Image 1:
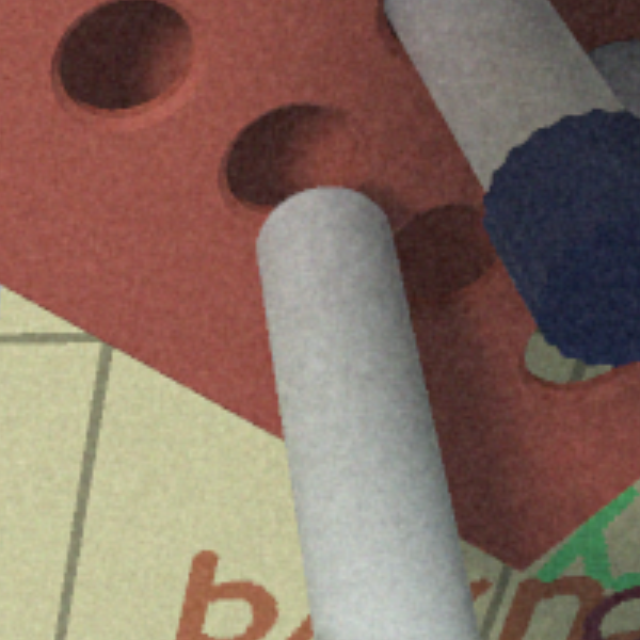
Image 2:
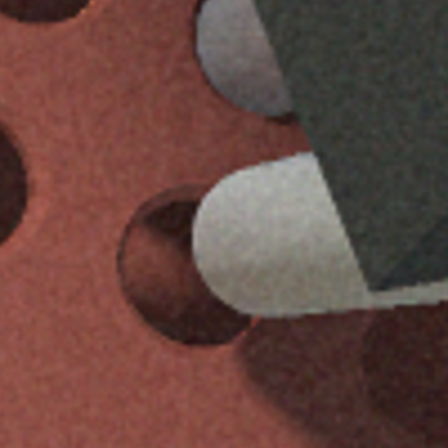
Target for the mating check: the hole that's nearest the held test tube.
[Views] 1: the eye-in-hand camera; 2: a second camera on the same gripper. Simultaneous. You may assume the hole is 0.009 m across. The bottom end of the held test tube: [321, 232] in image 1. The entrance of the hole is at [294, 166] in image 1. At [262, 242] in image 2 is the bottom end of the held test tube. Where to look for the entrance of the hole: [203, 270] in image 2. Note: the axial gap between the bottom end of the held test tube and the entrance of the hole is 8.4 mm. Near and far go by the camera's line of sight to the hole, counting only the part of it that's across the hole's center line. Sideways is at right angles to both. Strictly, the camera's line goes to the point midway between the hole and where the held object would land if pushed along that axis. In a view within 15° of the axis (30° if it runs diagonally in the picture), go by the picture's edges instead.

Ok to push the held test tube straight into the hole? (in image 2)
No. Tilt the held test tube's rear end 5 degrees up in the image and 7 degrees away from the camera, pivoting on its tip. Then guide it straight in.

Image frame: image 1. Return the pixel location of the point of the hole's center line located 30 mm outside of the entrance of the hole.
[414, 439]

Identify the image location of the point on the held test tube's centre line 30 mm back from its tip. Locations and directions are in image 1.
[383, 570]

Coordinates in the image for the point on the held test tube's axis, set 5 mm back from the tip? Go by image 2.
[295, 236]

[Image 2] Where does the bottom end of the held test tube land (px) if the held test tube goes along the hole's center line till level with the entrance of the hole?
[199, 268]

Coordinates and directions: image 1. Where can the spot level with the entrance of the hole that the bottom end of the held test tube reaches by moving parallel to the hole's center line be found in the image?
[291, 164]
